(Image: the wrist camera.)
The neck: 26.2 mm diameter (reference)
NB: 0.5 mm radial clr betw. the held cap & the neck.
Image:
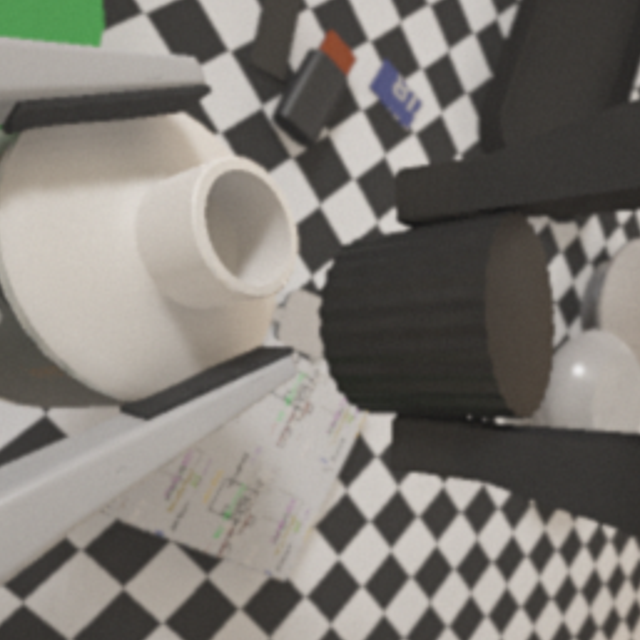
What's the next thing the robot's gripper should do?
Swing the held cap's tail end 2° up in the image, pivoting on its leading end. Move the held cap 21.6 mm up in the image and 5.6 mm closer to the camera. Then guide it straight on.
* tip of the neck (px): [251, 228]
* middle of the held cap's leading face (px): [373, 326]
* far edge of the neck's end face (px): [295, 225]
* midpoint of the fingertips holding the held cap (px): [402, 320]
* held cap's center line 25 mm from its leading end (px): [506, 317]
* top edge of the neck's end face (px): [236, 158]
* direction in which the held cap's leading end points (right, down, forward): [-0.84, 0.03, 0.55]
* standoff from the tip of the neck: 18.9 mm
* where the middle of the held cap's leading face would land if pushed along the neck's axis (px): [295, 335]
